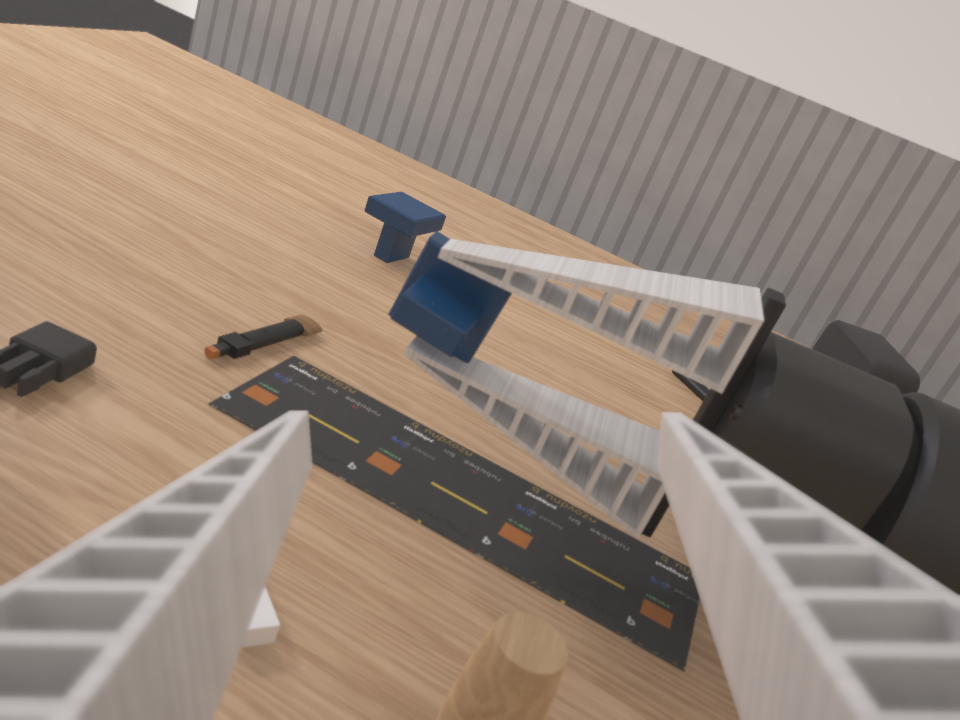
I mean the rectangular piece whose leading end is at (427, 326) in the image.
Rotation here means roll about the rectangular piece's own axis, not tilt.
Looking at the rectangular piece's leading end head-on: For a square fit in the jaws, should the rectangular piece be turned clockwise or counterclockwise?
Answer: Counterclockwise
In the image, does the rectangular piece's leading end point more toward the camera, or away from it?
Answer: Toward
